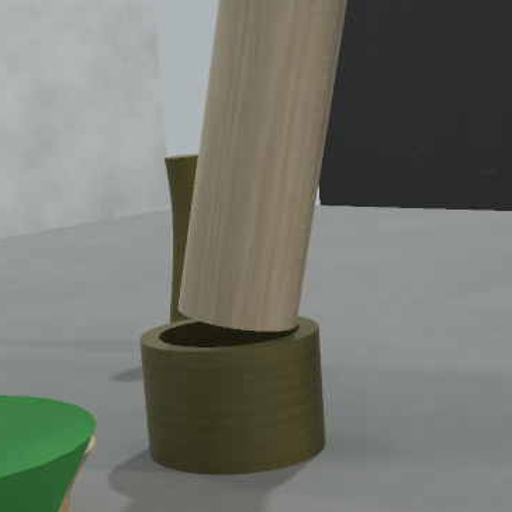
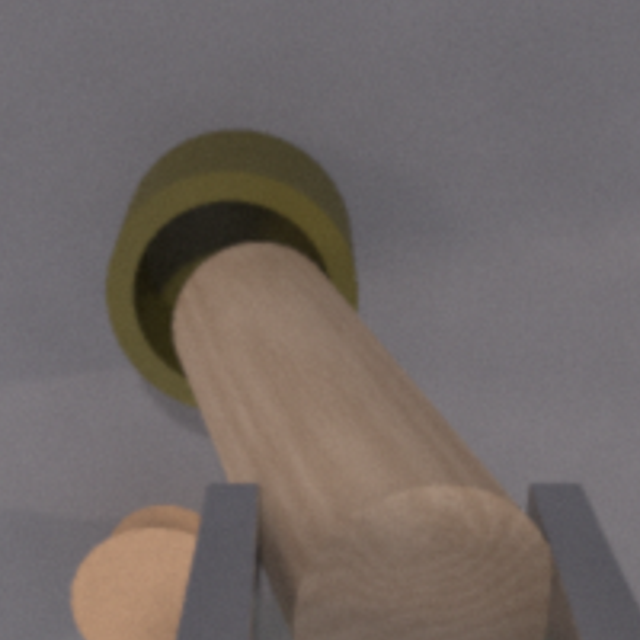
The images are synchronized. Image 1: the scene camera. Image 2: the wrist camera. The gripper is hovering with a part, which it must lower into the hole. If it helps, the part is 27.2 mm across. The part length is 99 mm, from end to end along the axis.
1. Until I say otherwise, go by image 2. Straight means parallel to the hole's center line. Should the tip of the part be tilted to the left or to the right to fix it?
The tip should be tilted to the right.
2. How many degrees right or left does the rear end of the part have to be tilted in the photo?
11° left.
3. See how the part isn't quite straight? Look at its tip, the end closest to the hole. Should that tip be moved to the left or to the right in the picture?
Right
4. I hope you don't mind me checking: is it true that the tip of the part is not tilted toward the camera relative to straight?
Yes
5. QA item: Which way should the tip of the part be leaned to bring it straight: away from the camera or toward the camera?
The tip should be leaned 5° toward the camera.
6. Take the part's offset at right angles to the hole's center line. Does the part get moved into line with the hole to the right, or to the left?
left
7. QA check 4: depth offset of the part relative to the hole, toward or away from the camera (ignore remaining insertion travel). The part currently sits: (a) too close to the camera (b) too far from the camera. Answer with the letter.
b
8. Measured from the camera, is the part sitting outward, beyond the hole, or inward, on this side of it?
Outward
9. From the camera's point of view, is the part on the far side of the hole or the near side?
The far side
